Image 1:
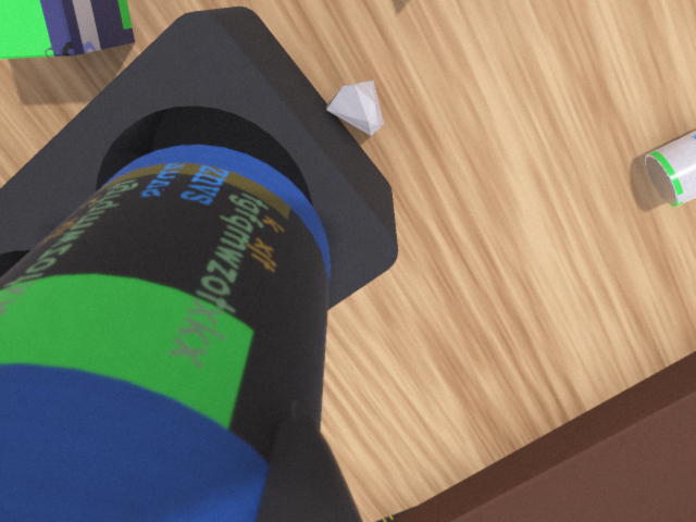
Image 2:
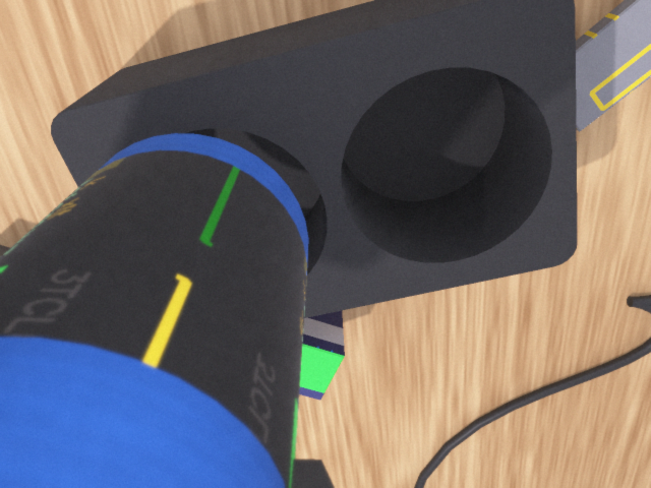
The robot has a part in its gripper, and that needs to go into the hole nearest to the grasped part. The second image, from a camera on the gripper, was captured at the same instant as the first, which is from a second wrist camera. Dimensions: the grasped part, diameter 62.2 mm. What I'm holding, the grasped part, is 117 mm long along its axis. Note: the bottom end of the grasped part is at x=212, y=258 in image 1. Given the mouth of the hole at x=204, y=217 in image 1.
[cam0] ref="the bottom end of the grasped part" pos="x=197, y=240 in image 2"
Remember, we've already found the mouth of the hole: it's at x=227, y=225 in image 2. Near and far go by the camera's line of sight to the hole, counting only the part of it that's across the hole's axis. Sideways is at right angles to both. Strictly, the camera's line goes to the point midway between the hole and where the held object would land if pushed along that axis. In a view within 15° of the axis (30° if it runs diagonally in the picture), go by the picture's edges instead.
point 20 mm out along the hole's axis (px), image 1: x=184, y=244
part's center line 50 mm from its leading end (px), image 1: x=153, y=384
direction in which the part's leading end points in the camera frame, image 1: [0.00, -0.46, 0.89]
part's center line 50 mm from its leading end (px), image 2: x=142, y=357
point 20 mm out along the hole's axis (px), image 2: x=216, y=258
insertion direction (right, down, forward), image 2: [-0.01, -0.51, 0.86]
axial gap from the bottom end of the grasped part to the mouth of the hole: 20.2 mm
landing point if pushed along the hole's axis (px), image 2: x=210, y=207
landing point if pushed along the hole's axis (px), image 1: x=229, y=229

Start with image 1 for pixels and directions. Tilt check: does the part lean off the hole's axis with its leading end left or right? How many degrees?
left, 2°

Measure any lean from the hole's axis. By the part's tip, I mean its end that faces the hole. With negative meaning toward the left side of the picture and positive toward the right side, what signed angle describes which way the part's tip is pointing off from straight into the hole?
-2°

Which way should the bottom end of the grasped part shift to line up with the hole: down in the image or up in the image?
up

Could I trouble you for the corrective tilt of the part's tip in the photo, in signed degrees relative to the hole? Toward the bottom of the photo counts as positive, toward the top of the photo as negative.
+2°

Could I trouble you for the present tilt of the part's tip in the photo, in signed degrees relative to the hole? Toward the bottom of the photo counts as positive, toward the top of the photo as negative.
-2°

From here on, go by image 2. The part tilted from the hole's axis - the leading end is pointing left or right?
right

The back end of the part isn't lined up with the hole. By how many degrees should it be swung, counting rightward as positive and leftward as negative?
+2°

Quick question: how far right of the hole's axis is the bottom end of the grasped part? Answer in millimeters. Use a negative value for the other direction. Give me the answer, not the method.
-6.7

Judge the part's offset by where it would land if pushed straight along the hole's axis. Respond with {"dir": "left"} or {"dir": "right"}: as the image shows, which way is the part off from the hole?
{"dir": "left"}
